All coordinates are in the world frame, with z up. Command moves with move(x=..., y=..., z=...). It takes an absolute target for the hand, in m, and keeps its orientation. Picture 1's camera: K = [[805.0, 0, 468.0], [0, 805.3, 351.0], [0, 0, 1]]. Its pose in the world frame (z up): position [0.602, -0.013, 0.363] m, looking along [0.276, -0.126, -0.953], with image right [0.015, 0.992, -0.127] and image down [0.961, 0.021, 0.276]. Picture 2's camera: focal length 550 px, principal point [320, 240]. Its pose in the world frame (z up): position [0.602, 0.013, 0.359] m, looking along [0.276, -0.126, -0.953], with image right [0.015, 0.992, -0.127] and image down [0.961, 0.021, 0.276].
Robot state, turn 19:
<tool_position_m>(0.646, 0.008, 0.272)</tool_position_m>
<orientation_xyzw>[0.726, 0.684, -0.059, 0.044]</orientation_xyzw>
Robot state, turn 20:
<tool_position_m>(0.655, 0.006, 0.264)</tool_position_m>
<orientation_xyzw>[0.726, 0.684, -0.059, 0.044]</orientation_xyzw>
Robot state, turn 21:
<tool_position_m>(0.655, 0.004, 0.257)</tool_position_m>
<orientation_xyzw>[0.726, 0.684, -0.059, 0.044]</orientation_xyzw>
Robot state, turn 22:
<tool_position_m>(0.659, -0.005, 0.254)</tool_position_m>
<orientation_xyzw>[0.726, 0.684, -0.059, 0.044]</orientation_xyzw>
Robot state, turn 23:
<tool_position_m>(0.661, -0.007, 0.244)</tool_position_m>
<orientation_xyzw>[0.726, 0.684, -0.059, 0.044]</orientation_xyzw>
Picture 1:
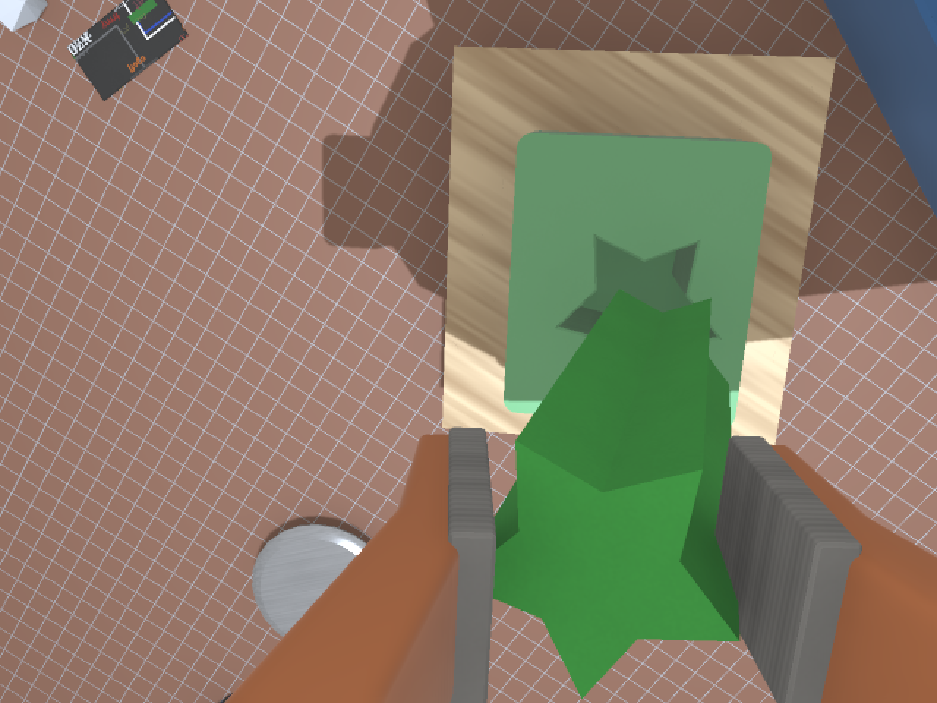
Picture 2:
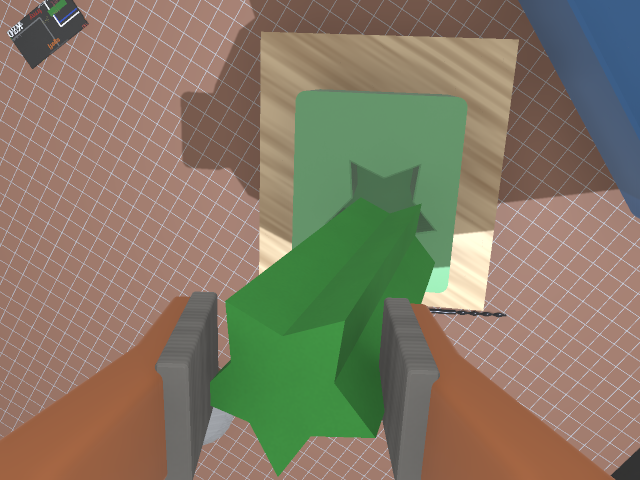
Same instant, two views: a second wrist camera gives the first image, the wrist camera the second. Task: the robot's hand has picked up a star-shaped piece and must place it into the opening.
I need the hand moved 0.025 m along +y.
move(x=0.661, y=0.018, z=0.244)
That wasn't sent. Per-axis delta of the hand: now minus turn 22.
(0.002, -0.002, -0.010)
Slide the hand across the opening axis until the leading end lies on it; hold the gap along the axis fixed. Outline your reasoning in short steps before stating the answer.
Now at (0.661, -0.007, 0.244)
Move by (-0.007, -0.003, 0.000)
x: 0.661 - 0.007 = 0.654
y: -0.007 - 0.003 = -0.010
z: 0.244 + 0.000 = 0.244
So: move(x=0.654, y=-0.010, z=0.244)
